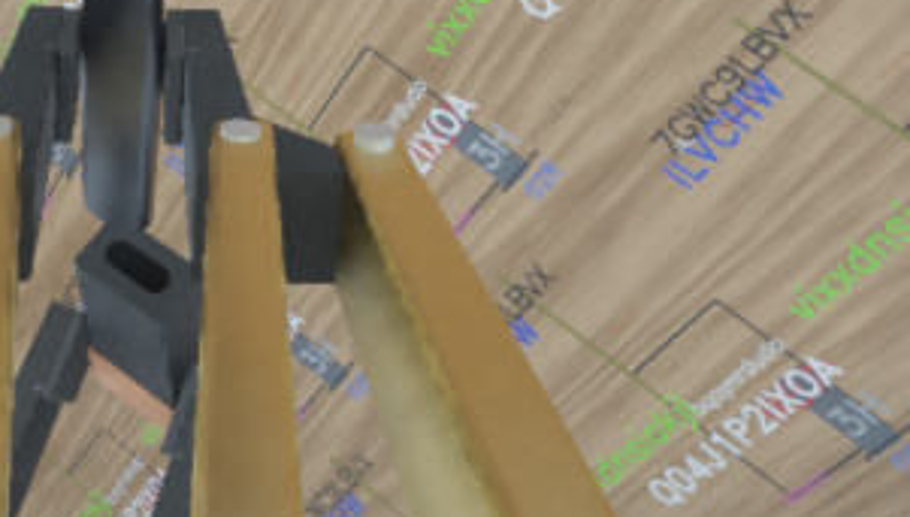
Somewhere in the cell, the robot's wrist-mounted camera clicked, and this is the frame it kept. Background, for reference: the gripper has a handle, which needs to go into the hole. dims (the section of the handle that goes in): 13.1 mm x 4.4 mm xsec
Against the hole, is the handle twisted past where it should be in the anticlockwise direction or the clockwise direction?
anticlockwise

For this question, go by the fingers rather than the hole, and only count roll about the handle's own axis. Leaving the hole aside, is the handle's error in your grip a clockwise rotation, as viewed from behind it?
Yes

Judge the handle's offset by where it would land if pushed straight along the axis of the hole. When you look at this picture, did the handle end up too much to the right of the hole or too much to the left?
left

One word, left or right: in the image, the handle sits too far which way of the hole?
left

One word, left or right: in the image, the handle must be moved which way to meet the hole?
right

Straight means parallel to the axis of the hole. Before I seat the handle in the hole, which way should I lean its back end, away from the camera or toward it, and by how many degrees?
Away from the camera, by 5 degrees.

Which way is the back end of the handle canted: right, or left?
It's canted right.

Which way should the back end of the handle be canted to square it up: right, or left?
It should be canted left.

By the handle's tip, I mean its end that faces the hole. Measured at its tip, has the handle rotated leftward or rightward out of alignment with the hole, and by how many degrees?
Leftward, 5°

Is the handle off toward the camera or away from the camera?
away from the camera

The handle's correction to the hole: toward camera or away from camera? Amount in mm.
Toward camera, 1.1 mm.
